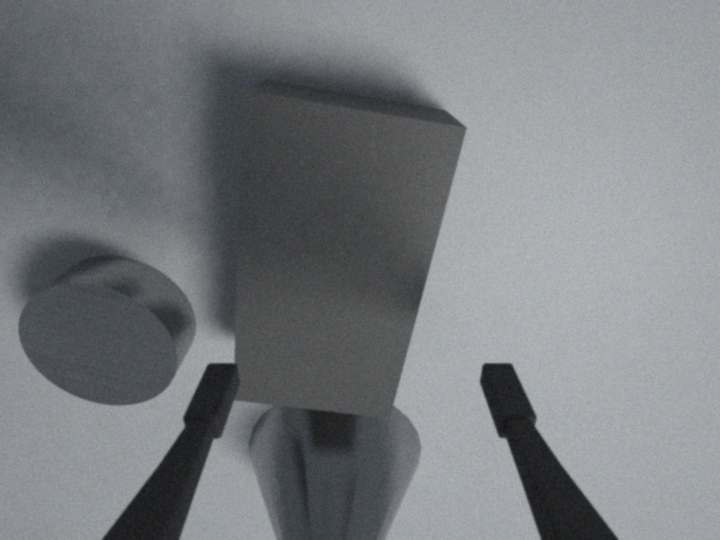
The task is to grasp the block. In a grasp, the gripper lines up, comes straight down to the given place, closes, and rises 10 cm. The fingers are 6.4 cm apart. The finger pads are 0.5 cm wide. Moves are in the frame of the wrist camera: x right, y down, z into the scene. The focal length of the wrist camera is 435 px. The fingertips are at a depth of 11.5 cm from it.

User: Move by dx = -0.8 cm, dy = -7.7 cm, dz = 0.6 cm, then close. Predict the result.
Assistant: It slips out as the fingers close.

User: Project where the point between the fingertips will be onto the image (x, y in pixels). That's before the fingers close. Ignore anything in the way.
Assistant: (332, 92)

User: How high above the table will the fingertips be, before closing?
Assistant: 0.9 cm

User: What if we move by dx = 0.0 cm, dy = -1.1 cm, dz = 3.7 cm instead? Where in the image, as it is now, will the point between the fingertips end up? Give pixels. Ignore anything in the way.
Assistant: (359, 317)

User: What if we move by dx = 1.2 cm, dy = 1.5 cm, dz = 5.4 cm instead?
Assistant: (391, 377)

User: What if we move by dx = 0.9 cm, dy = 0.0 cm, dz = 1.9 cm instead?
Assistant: (390, 358)

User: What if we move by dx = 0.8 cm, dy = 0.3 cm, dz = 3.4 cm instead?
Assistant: (382, 358)

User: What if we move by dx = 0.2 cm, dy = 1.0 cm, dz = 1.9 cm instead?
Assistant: (367, 390)

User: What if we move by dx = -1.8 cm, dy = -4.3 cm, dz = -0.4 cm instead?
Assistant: (288, 208)
